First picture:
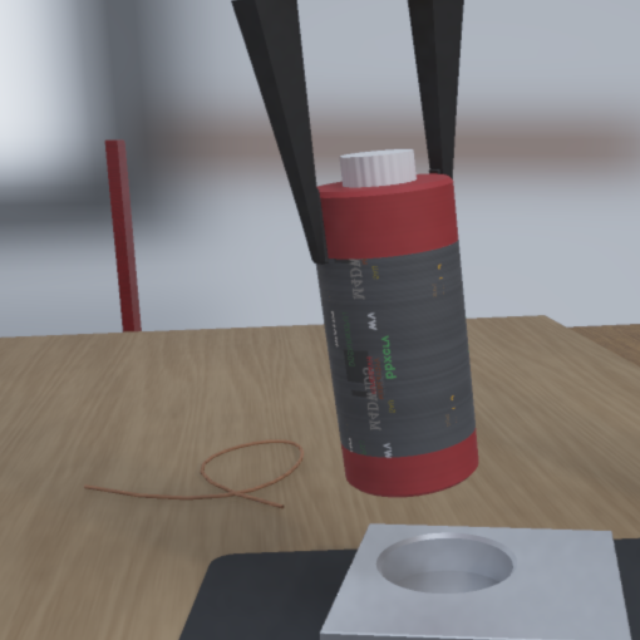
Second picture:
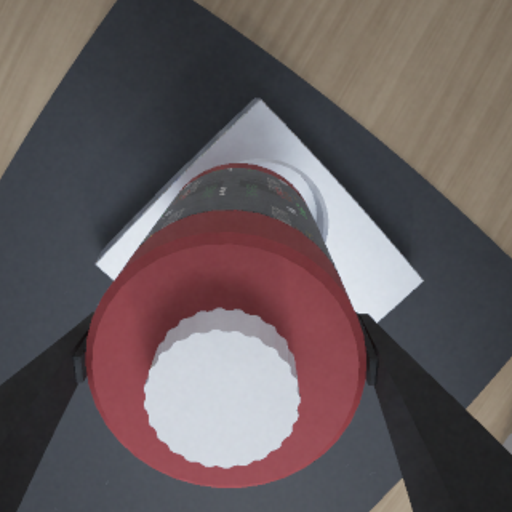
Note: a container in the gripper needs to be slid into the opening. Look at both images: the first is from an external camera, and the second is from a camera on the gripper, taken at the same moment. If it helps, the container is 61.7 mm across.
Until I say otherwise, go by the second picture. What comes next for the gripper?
Swing the container's tail end 6 degrees right, pivoting on its leading end. Shift the container 15 mm right and 7 mm toward the bottom of the picture. Then slide it straight in.
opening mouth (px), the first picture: [446, 561]
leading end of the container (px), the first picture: [412, 470]
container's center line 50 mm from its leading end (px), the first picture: [400, 367]
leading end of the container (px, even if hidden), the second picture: [239, 236]
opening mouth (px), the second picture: [261, 226]
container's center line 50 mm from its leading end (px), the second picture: [235, 270]
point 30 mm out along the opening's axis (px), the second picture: [268, 241]
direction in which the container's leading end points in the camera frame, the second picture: [0.05, -0.40, 0.92]
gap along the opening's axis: 47 mm
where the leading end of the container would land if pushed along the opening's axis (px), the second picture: [231, 213]
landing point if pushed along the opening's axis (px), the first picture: [414, 565]
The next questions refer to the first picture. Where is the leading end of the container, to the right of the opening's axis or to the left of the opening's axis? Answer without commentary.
left
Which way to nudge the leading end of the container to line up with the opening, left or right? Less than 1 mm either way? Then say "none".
right
